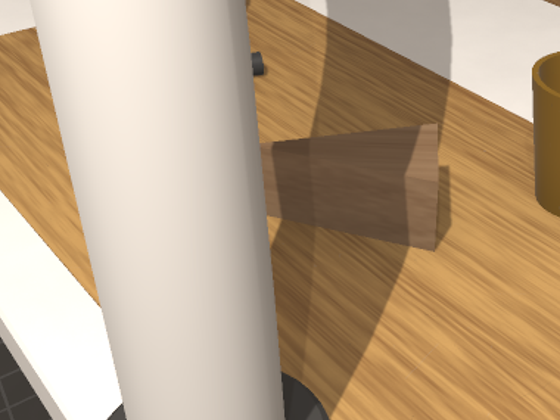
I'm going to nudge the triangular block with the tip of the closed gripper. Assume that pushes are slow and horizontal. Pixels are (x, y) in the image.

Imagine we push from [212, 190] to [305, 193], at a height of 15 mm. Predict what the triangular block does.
It slides along with almost no turn.
